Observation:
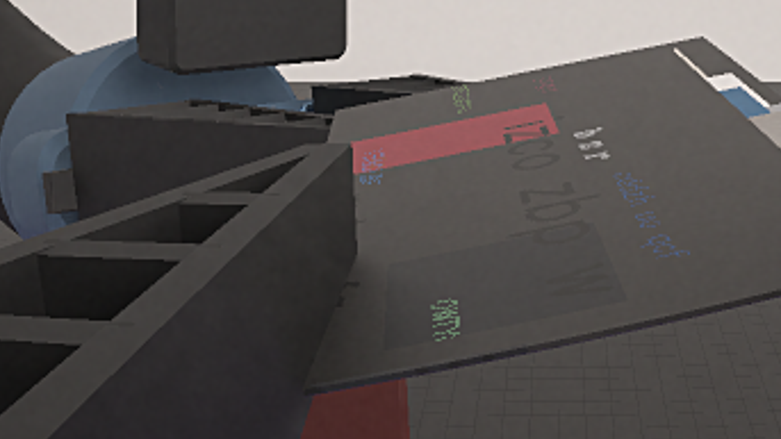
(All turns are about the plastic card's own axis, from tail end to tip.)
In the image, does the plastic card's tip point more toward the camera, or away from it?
Away
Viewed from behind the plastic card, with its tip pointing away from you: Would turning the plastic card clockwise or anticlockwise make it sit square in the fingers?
Clockwise
